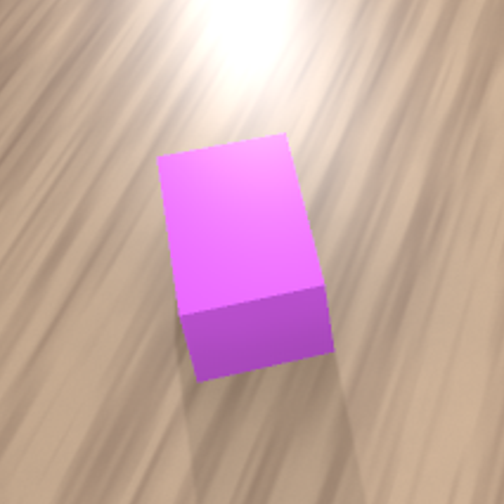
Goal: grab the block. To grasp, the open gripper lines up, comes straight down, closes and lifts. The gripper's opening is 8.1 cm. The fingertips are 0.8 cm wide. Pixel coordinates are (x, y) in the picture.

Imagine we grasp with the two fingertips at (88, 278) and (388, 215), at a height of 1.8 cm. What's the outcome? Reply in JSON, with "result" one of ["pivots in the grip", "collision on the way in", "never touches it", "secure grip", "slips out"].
{"result": "secure grip"}
